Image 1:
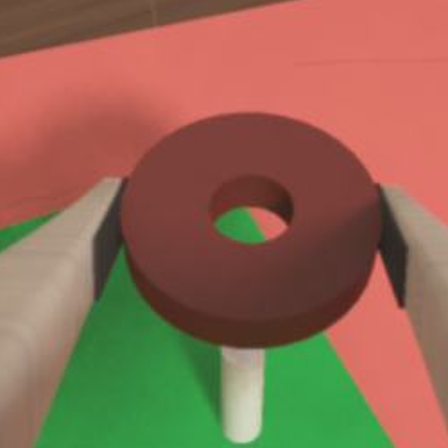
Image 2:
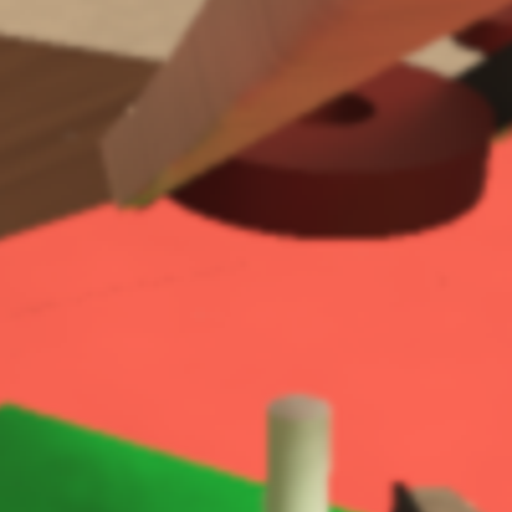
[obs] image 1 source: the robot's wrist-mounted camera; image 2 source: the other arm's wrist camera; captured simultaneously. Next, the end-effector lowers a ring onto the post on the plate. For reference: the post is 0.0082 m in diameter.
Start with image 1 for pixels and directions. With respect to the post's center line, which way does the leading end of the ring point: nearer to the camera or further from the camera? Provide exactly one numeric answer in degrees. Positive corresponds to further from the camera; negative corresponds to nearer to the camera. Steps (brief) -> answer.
If it were straight, the ring would be seen about 42° from end-on
It's seen about 36° from end-on
Its upper end leans 42 - 36 = 6° nearer to the camera, so its leading end points further from the camera
=> 6
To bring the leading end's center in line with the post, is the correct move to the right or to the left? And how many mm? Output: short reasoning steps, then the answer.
Leading end at [250, 239], post at [242, 348]
Gap along the axis ≈ 31.3 mm
Pushed straight on, it lands at [247, 350]
Its miss has a component of 4.6 px to the right
Scale that way ≈ 5.31 px/mm
Offset = 4.6 / 5.31 = 0.9 mm
=> Left, 0.9 mm
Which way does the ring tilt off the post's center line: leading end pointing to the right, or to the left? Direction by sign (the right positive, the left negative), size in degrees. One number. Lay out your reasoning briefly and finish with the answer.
Leading end at [250, 239]
10 mm back along its center line: [251, 203]
If it were straight, that would be at [251, 198]
The difference has a component of 0.6 px to the right
At about 6.23 px/mm, that's 0.6 / 6.23 = 0.1 mm
Its upper end leans asin(0.1 / 10) = 1° that way, so its leading end points to the left
=> -1
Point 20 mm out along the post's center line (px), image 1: [244, 280]
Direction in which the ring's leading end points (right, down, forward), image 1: [-0.03, 0.65, 0.76]
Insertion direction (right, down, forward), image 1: [-0.02, 0.72, 0.69]
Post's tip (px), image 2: [298, 407]
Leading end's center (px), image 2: [313, 173]
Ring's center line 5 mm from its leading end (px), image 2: [316, 135]
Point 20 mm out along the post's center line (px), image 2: [302, 259]
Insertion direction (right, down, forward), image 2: [0.02, 0.92, 0.39]
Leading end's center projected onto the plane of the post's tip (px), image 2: [306, 407]
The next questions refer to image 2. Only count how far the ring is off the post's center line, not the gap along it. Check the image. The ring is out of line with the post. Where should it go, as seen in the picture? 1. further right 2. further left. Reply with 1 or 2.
2
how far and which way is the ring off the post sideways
1.0 mm right
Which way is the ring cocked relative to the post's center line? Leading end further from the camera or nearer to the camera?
Further
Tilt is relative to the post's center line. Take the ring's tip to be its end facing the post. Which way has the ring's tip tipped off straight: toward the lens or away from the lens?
Away from the lens, by 5°.
